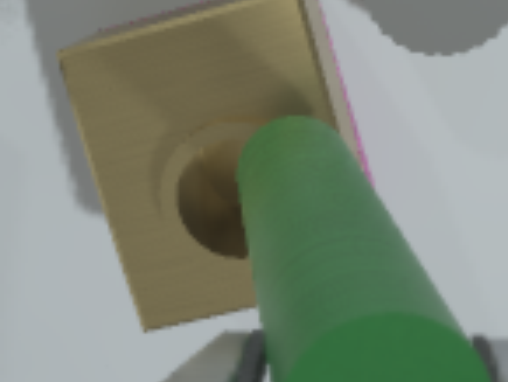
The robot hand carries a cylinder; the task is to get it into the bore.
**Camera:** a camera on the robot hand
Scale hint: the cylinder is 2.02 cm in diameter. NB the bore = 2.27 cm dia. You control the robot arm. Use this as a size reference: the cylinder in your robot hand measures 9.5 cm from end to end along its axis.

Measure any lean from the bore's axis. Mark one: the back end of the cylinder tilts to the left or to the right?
right
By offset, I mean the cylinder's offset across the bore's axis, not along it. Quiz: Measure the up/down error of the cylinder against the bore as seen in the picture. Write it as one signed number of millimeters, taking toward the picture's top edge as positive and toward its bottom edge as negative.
+7 mm
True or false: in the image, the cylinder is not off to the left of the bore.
True
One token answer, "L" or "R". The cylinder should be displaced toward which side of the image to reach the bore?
L
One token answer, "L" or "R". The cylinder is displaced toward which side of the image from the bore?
R
